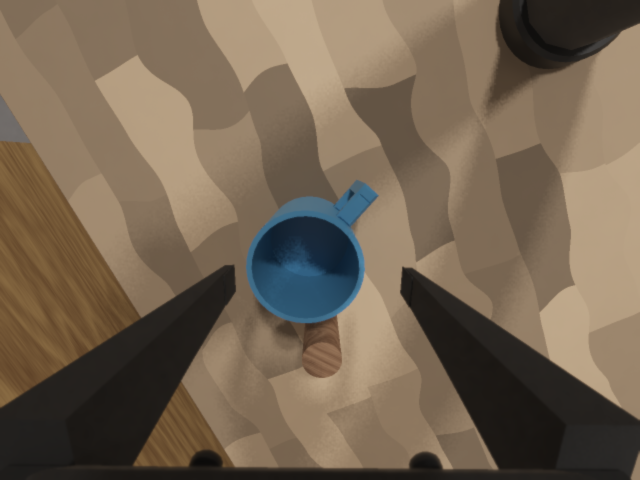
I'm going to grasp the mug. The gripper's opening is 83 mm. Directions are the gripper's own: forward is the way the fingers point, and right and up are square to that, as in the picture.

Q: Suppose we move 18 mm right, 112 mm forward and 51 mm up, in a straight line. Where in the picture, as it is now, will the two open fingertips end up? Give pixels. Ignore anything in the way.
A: [291, 170] and [392, 171]

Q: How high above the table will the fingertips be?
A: 11 mm

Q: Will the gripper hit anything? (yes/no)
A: yes

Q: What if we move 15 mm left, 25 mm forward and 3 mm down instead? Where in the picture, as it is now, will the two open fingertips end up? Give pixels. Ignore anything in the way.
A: [220, 266] and [363, 268]

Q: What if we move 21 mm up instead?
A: [233, 237] and [404, 239]

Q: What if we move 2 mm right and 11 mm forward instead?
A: [244, 270] and [399, 272]

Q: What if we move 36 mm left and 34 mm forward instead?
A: [190, 257] and [327, 258]
